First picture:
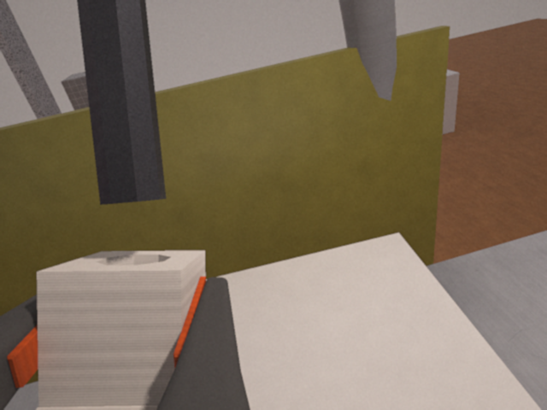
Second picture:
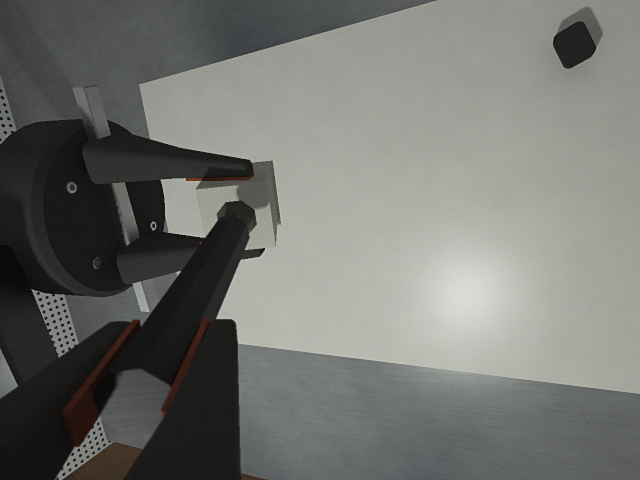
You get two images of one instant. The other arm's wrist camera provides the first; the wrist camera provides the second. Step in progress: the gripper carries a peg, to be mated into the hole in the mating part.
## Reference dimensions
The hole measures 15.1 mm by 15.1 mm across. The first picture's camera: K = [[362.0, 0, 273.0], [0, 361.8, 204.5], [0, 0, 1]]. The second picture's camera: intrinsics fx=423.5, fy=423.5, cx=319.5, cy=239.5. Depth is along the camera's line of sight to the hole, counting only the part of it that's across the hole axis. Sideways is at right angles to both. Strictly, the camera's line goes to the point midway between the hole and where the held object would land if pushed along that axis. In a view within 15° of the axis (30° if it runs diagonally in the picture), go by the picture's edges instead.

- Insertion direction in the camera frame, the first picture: [0.01, 1.00, 0.01]
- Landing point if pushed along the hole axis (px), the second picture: [235, 220]
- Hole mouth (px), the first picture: [135, 259]
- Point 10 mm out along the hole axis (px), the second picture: [233, 228]
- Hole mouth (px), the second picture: [236, 219]
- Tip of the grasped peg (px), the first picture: [134, 201]
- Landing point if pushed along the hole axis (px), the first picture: [135, 259]
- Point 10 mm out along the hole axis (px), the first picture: [134, 216]
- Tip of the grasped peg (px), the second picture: [230, 233]
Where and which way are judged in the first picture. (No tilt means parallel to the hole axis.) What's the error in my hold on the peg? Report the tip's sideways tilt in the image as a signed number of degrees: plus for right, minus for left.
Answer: 5.2°
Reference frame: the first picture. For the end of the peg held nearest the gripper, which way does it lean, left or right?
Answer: left
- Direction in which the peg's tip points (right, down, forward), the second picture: [-0.02, -0.33, 0.94]
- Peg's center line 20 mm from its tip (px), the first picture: [124, 113]
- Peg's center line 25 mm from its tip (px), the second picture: [216, 258]
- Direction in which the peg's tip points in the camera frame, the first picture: [0.09, 0.99, 0.05]
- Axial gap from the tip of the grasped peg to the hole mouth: 0.0134 m
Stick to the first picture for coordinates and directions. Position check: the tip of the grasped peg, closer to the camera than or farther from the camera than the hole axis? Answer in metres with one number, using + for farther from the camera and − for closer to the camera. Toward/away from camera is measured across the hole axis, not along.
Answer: -0.0008
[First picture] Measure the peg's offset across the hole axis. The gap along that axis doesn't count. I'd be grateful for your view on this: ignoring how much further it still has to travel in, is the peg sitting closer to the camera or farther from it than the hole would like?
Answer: closer
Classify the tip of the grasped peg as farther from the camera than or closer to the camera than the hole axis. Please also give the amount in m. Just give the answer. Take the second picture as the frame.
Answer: 0.0005 m farther
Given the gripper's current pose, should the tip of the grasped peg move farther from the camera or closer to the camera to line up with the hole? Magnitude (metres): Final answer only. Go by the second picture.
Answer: 0.0005 m closer
